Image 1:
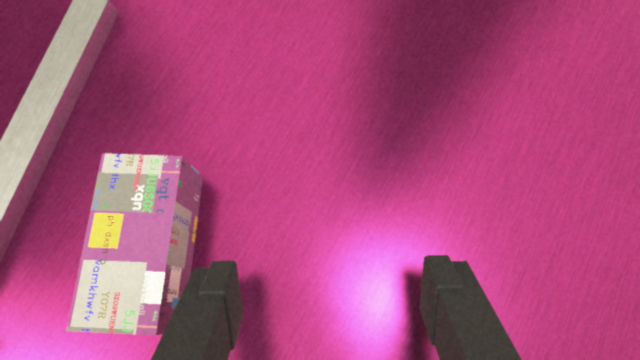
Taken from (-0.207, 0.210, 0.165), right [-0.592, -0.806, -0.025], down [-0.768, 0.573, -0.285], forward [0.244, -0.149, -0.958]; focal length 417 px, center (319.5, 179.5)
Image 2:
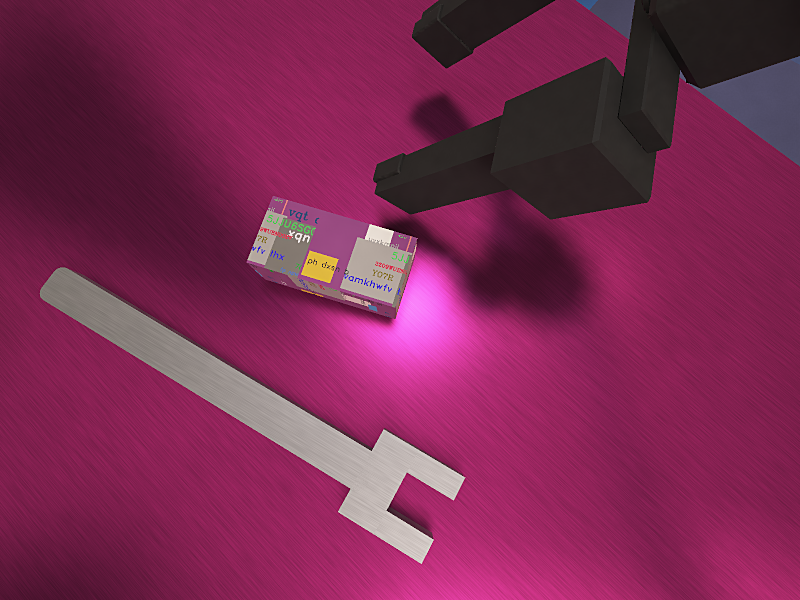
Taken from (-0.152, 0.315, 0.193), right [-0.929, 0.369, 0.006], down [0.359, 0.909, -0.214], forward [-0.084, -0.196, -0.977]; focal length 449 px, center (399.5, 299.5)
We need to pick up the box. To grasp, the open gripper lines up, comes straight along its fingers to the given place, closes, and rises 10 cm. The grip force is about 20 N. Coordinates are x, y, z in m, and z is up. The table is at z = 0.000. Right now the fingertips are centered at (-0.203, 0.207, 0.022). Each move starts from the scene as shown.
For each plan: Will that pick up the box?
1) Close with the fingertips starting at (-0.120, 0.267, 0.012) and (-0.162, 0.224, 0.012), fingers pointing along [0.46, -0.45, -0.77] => Yes
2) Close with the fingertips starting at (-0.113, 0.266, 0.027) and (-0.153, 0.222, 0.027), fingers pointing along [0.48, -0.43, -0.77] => Yes
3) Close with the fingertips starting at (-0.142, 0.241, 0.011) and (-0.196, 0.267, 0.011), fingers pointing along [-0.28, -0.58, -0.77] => No
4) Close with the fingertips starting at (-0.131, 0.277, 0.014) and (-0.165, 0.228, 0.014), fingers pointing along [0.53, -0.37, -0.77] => Yes
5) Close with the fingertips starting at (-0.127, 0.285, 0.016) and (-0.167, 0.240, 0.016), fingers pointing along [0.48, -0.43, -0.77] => Yes
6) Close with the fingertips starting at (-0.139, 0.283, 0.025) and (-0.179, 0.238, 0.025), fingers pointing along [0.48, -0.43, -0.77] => Yes
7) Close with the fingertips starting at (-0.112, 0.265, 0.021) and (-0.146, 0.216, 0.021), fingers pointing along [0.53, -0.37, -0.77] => Yes
